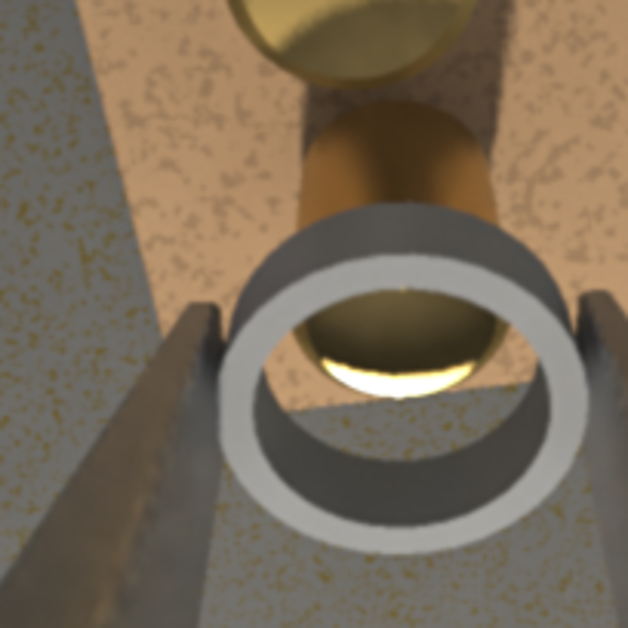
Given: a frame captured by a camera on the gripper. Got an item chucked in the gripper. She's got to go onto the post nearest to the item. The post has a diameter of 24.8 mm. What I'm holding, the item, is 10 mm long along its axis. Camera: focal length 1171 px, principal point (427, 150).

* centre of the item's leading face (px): (401, 352)
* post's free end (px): (401, 317)
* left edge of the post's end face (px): (305, 321)
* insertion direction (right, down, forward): [-0.05, -0.44, 0.90]
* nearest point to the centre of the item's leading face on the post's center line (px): (404, 361)
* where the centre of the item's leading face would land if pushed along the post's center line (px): (399, 308)
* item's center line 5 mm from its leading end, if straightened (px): (402, 382)

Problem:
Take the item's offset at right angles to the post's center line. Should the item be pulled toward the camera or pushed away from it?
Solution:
pushed

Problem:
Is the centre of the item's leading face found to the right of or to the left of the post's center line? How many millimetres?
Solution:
left, 0.3 mm

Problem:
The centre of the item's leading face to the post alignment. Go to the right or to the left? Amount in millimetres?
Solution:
right, 0.3 mm
